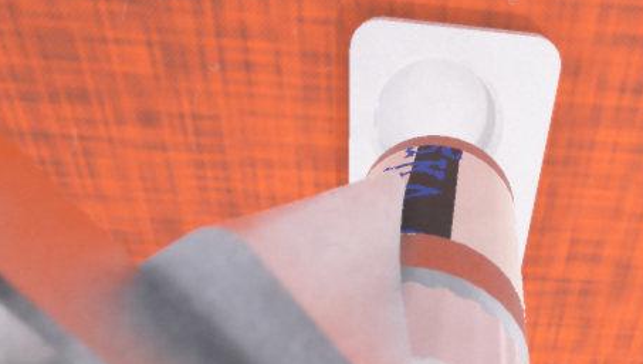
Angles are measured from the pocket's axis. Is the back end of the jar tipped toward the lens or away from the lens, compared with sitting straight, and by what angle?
Away from the lens, 2°
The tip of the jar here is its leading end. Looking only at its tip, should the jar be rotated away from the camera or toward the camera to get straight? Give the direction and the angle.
Away from the camera, 2°
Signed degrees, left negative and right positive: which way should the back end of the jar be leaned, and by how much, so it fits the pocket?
+4°
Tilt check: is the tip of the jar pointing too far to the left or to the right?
right
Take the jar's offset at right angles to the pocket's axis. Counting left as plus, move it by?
1 mm
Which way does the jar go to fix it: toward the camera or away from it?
Away from the camera, 4 mm.
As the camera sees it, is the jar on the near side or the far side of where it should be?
the near side
